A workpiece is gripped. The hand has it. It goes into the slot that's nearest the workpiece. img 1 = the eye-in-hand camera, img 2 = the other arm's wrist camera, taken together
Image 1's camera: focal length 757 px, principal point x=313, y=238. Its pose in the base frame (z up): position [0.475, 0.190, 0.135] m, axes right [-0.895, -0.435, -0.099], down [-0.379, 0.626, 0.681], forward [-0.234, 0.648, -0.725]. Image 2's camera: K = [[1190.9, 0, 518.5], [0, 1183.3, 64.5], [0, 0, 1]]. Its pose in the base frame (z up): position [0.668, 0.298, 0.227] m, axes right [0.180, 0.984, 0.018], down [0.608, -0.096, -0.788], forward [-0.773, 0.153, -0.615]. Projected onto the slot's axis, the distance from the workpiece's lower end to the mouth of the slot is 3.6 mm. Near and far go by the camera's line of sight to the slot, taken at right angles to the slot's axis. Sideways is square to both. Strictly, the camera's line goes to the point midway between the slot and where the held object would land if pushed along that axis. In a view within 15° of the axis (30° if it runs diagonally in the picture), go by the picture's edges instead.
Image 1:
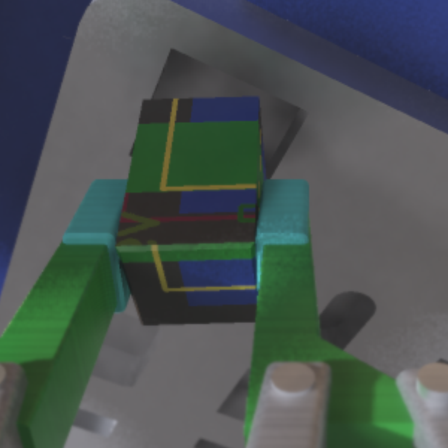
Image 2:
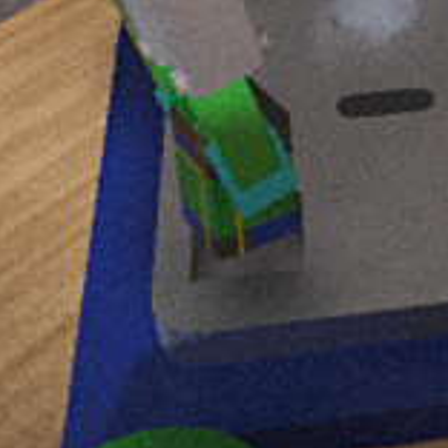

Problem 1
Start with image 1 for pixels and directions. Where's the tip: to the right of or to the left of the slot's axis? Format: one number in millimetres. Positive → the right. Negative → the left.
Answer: -1.0
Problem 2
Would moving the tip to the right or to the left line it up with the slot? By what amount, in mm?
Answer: right, 1.0 mm
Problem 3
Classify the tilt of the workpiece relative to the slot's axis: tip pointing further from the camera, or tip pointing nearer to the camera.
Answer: nearer
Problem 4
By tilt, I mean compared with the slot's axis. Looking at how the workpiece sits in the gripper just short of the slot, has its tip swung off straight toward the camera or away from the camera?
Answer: Its tip has swung 3.4° toward the camera.
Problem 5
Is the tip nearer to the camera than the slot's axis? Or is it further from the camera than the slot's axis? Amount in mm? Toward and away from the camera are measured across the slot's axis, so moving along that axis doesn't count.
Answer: nearer, 1.3 mm
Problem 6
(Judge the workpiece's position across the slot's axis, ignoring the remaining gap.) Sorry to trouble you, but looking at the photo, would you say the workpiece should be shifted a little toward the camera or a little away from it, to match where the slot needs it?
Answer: away
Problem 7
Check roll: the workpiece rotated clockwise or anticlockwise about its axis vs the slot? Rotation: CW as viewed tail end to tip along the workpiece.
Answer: anticlockwise
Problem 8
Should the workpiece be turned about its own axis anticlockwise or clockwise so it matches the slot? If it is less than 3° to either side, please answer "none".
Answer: clockwise
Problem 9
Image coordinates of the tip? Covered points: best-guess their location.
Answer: x=208, y=139
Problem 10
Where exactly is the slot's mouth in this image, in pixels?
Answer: x=215, y=134
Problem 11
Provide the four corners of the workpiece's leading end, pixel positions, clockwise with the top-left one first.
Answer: x=147, y=99, x=256, y=96, x=263, y=174, x=165, y=177
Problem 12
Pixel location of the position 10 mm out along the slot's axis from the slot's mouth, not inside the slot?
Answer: x=204, y=168
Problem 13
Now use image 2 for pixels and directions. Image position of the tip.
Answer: x=240, y=227
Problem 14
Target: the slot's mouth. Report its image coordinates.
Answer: x=247, y=234
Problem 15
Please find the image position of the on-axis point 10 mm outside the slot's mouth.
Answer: x=242, y=203
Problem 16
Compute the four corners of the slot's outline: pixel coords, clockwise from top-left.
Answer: x=193, y=202, x=301, y=190, x=305, y=268, x=189, y=282
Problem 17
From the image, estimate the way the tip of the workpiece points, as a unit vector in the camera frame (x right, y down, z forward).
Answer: [-0.03, 0.88, 0.48]
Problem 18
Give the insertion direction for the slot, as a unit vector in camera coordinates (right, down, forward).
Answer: [-0.02, 0.79, 0.62]
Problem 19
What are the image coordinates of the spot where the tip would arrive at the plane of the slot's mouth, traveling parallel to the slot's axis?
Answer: x=242, y=238
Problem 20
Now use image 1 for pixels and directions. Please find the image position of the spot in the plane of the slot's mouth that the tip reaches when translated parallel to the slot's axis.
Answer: x=212, y=127
